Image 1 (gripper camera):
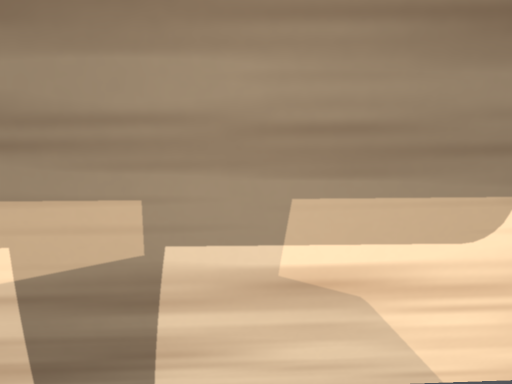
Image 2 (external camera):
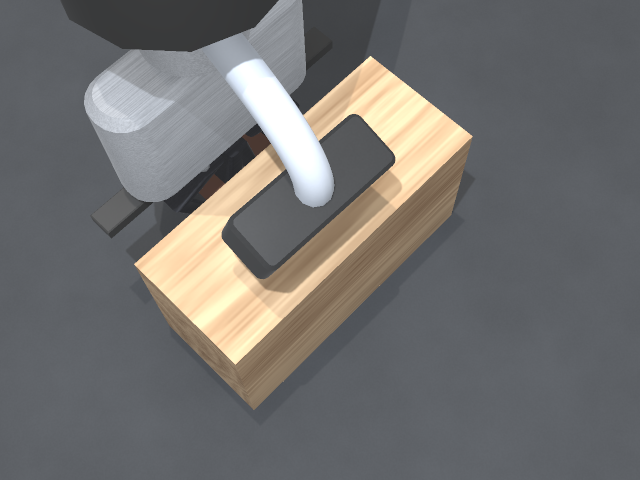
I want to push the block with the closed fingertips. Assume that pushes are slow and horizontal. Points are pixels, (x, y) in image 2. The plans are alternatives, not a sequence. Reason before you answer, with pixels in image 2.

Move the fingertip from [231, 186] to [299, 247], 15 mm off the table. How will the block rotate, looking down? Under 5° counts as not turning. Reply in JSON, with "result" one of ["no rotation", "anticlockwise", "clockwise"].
Center of mass: [311, 236]
Looking along the push, its line passes 1 mm right of the center of mass.
That leaves almost no lever to turn it.
Answer: {"result": "no rotation"}

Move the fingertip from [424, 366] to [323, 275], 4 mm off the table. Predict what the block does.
Center of mass: [311, 236]
The line of the push goes through the center of mass.
That leaves almost no lever to turn it.
Answer: It slides along with almost no turn.
